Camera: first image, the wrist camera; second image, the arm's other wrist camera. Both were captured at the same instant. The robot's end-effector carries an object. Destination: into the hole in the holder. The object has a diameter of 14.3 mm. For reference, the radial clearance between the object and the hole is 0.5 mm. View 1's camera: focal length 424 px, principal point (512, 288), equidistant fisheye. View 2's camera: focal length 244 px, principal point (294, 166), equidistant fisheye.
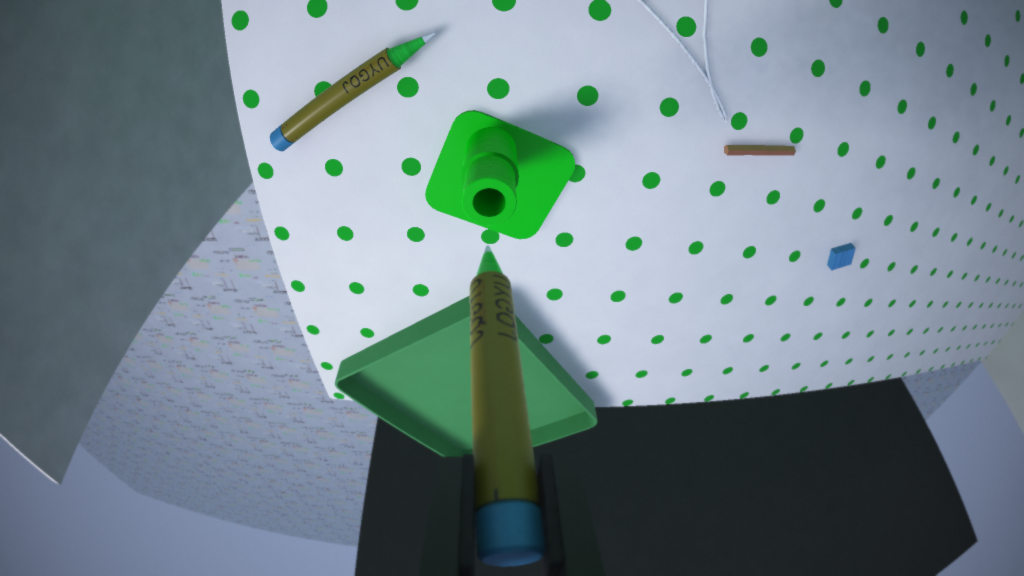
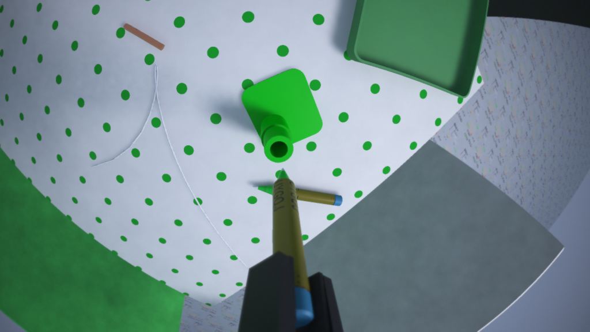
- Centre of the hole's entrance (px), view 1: (489, 202)
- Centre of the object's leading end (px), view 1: (487, 246)
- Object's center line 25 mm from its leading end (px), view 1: (490, 286)
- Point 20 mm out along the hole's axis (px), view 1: (488, 226)
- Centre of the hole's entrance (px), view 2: (278, 149)
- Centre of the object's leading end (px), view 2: (282, 168)
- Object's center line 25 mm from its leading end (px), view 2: (283, 187)
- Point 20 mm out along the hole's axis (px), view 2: (281, 159)
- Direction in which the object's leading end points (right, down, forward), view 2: [-0.07, -0.45, 0.89]
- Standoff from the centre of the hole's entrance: 35 mm
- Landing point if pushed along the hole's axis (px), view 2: (278, 149)
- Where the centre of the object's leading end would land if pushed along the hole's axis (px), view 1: (489, 202)
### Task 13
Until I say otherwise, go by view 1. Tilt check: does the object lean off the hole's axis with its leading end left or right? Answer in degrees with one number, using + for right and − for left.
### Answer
-3
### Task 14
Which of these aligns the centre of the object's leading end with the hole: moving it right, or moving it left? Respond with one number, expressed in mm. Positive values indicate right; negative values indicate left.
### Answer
0
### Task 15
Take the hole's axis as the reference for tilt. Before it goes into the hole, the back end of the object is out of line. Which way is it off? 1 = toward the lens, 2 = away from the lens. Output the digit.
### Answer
1
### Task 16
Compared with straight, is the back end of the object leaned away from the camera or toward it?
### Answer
Toward the camera
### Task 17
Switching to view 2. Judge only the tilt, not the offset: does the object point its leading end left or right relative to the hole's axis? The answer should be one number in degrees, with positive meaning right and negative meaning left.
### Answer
4
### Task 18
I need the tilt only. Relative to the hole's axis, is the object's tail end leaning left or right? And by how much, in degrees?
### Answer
4° left
